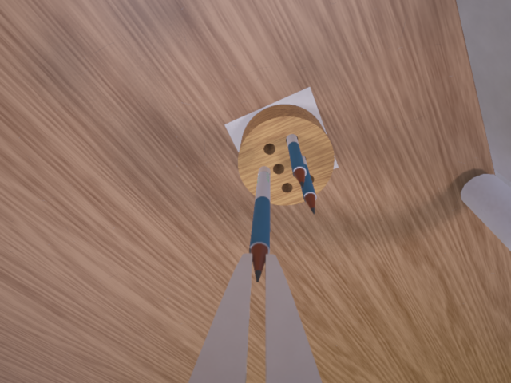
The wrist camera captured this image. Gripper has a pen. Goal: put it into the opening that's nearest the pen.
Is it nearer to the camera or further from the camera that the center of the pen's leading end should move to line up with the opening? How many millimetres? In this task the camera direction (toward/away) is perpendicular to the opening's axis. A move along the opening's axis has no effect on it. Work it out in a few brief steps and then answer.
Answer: Leading end at [264, 171], opening at [269, 149]
Gap along the axis ≈ 49.1 mm
Pushed straight in, it lands at [264, 150]
Its miss has a component of 1.2 px further from the camera
Scale that way ≈ 0.96 px/mm
Offset = 1.2 / 0.96 = 1.2 mm
=> Nearer, 1.2 mm
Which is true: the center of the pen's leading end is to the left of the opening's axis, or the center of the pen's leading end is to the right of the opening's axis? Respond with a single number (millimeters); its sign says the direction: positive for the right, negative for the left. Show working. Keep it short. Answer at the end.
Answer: Leading end at [264, 171], opening at [269, 149]
Gap along the axis ≈ 49.1 mm
Pushed straight in, it lands at [264, 150]
Its miss has a component of 5.1 px to the left
Scale that way ≈ 1.02 px/mm
Offset = 5.1 / 1.02 = 5.0 mm
=> -5.0
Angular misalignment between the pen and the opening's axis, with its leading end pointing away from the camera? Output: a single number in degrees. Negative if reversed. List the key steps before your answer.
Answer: If it were straight, the pen would be seen about 25° from end-on
It's seen about 19° from end-on
Its back end leans 25 - 19 = 6° nearer to the camera, so its leading end points further from the camera
=> +6
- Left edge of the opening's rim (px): [263, 149]
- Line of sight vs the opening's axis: 21°
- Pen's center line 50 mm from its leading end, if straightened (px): [264, 201]
